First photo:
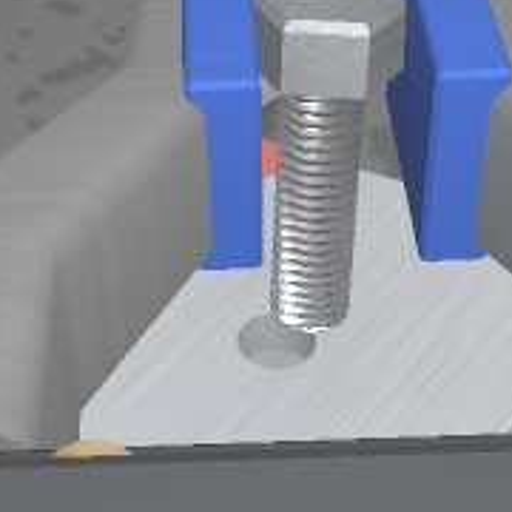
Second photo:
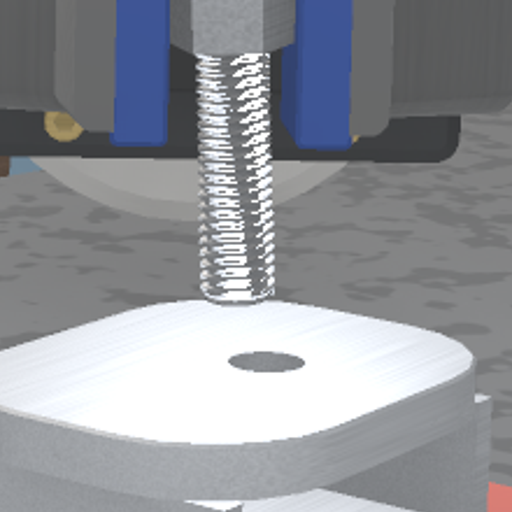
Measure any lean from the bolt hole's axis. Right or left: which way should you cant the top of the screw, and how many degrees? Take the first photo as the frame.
Left, 2.4 degrees
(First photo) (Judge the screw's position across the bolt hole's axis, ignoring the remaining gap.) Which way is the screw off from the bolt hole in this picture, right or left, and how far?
Right, 3.3 mm
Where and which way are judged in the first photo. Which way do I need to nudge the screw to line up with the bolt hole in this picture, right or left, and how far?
Left, 3.3 mm
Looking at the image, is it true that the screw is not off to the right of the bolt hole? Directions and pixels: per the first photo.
No
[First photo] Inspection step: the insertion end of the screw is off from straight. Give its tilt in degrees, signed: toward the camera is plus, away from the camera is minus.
4.6°
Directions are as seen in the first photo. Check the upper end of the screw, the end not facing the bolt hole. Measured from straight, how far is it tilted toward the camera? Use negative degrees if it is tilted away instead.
-4.6°
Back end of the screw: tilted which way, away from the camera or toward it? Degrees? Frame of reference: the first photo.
Away from the camera, 4.6°
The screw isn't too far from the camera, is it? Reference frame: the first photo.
No, it isn't.
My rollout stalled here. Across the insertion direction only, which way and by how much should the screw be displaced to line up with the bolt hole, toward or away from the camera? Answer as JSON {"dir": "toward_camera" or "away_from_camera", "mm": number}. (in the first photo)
{"dir": "away_from_camera", "mm": 2.2}
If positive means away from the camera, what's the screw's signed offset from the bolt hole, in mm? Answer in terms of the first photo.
-2.2 mm
